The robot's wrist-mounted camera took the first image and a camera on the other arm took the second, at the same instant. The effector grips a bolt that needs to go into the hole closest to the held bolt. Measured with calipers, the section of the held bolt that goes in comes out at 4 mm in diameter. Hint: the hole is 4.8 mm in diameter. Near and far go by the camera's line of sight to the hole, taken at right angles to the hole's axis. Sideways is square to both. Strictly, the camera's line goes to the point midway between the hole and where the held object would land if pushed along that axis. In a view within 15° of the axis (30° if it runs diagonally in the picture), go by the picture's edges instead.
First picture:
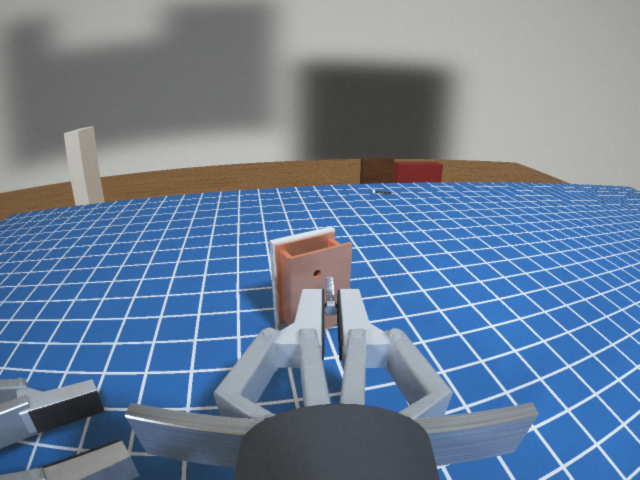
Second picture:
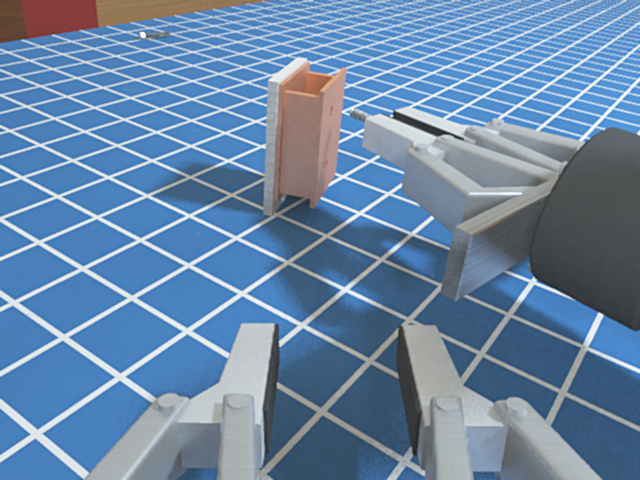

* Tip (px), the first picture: [329, 279]
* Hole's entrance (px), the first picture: [317, 273]
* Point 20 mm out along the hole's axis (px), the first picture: [337, 290]
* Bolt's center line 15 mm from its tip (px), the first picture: [330, 294]
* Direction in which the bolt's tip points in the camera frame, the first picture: [0.01, -0.40, 0.91]
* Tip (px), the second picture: [352, 112]
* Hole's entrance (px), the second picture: [331, 111]
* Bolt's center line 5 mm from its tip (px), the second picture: [360, 116]
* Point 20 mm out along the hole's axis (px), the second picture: [375, 119]
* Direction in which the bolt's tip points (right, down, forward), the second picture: [-0.68, -0.43, 0.60]
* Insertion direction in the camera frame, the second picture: [-0.96, -0.21, 0.19]
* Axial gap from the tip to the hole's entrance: 9.1 mm
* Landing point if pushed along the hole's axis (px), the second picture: [332, 109]
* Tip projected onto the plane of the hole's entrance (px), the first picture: [320, 272]
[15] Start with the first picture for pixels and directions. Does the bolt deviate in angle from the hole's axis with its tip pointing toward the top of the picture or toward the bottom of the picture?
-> Up
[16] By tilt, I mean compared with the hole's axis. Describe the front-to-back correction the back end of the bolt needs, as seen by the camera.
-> Leaning away from the camera
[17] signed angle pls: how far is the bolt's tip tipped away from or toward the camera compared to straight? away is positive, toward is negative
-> +23°
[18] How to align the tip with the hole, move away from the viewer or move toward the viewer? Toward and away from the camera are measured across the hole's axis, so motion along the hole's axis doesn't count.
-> Toward
